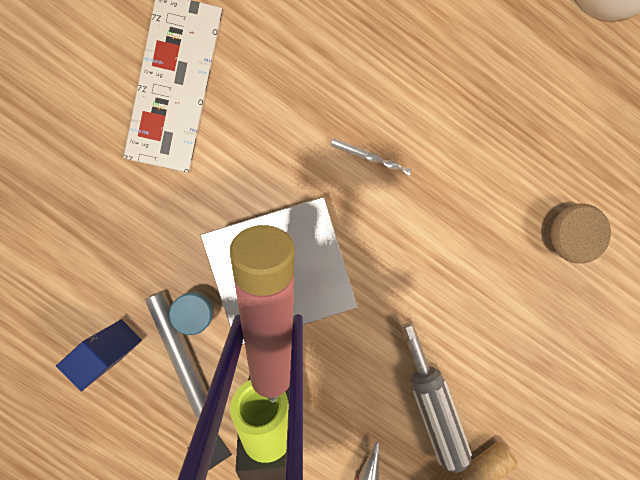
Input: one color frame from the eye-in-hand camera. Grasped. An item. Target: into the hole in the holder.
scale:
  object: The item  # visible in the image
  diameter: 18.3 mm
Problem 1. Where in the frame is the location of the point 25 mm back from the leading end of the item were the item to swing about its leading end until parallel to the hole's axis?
(267, 377)
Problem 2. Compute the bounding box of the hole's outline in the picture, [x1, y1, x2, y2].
[239, 385, 278, 425]
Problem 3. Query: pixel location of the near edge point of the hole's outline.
(263, 424)
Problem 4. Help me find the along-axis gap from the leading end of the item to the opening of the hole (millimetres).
2
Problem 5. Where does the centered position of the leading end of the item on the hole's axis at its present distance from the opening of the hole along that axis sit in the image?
(258, 403)
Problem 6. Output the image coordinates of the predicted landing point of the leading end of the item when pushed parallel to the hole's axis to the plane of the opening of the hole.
(273, 402)
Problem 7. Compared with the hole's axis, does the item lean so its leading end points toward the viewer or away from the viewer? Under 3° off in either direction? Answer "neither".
Away
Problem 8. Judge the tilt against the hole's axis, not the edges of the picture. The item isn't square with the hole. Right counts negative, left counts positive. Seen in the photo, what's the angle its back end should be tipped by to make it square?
3°
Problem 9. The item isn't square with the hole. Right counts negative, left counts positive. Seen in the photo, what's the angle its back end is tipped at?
-3°
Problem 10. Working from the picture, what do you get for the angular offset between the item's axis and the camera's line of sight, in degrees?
19
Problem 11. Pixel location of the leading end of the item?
(272, 400)
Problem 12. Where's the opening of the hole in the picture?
(259, 404)
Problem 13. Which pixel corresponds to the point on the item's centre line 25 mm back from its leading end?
(271, 381)
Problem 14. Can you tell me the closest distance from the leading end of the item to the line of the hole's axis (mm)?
7
